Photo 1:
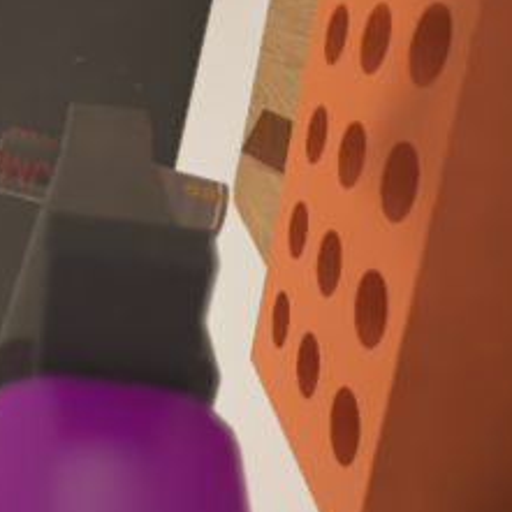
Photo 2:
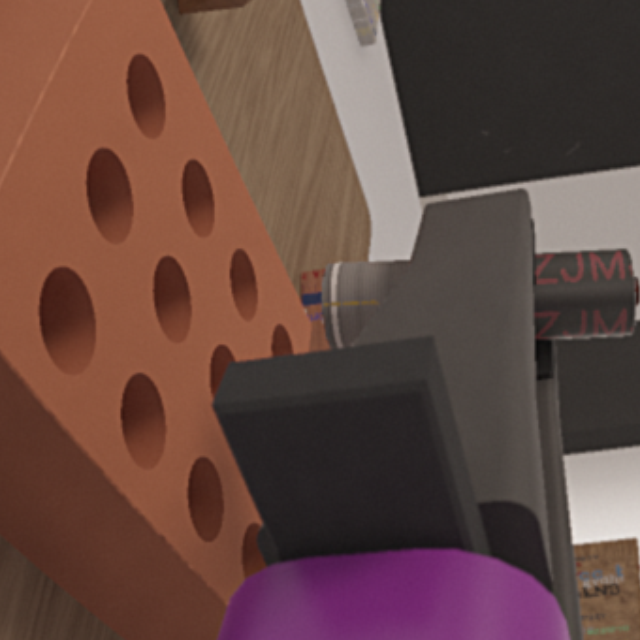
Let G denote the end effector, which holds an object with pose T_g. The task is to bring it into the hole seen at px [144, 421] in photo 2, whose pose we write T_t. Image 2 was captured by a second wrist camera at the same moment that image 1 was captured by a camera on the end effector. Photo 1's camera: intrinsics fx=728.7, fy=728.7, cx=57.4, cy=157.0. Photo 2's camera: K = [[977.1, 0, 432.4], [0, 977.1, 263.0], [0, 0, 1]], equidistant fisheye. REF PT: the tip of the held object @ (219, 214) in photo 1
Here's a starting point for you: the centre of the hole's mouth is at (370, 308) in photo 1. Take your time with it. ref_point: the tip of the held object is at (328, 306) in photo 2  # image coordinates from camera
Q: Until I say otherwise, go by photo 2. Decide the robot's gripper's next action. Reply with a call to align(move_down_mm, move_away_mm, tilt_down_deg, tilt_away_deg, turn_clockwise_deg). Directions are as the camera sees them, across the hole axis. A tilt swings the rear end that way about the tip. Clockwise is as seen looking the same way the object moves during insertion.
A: align(14.9, -21.8, -4, -6, 0)
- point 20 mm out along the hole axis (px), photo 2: (264, 410)
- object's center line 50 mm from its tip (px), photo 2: (630, 291)
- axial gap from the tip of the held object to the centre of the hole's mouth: 25 mm
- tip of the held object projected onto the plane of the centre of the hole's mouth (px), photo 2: (191, 324)
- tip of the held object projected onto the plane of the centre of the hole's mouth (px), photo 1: (334, 229)
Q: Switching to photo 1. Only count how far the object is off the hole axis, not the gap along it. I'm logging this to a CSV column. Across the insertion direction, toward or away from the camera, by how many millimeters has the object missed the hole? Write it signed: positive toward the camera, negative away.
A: -22
